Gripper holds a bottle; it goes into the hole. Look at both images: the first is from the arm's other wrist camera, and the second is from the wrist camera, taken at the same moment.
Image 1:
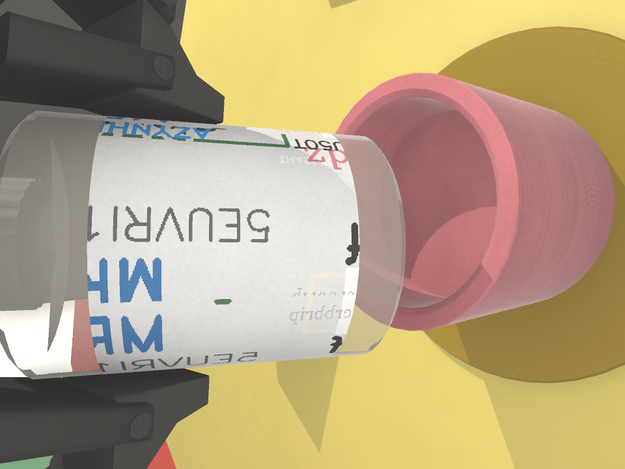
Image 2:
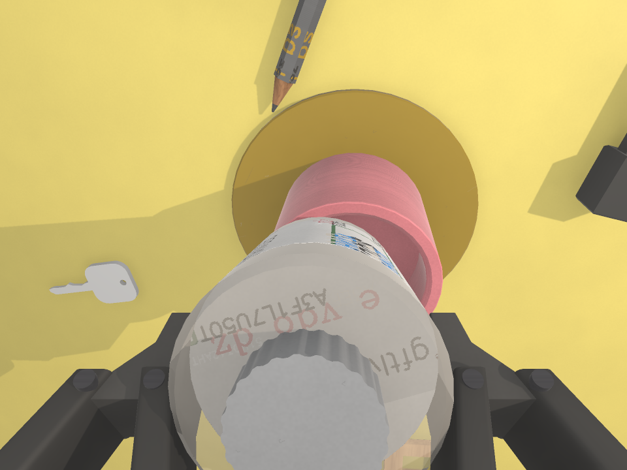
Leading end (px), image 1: (357, 244)
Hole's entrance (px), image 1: (394, 204)
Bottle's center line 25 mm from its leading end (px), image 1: (267, 244)
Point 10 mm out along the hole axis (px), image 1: (369, 203)
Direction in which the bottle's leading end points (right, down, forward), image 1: [0.96, 0.01, 0.28]
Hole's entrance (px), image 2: (350, 284)
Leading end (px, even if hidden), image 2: (320, 293)
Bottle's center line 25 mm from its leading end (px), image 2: (318, 315)
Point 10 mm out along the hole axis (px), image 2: (349, 299)
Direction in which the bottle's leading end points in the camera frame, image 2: [0.05, -0.14, 0.99]
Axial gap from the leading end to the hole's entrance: 11.9 mm
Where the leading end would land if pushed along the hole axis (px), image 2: (322, 276)
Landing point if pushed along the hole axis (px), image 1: (387, 242)
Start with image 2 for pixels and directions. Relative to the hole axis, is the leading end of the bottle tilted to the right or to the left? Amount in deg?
1° left
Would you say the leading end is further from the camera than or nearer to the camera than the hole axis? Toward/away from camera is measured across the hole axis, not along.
Nearer
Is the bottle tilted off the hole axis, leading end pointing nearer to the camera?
No
